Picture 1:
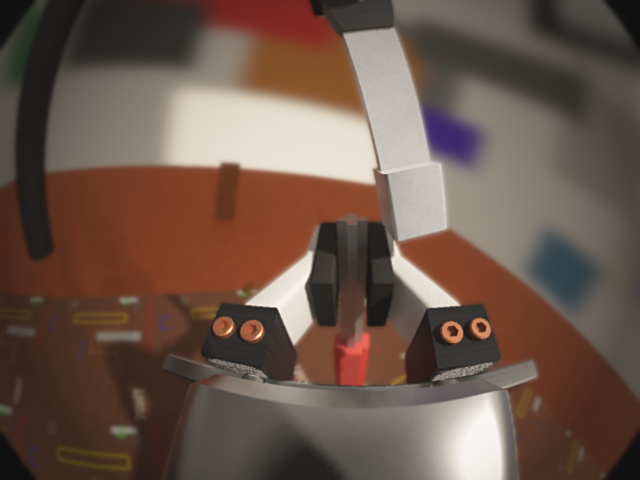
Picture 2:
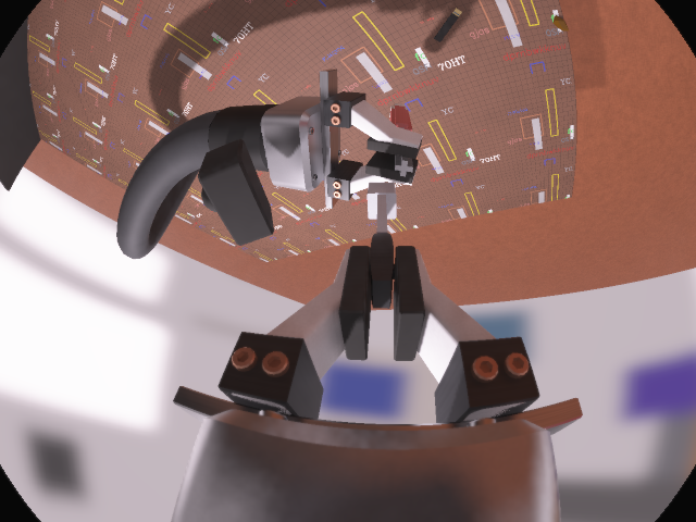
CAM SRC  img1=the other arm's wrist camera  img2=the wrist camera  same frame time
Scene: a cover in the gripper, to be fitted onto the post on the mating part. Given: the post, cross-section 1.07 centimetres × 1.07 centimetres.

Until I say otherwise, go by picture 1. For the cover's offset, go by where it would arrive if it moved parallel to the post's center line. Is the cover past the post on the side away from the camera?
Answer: No

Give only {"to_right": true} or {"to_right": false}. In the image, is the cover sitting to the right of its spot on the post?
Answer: {"to_right": true}

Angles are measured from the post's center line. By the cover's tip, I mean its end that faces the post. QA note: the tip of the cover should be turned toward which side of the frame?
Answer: Left

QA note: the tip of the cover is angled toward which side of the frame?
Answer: Right

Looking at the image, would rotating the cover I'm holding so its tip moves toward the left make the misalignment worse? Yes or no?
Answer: No

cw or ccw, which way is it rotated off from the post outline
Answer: ccw

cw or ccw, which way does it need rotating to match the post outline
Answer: cw
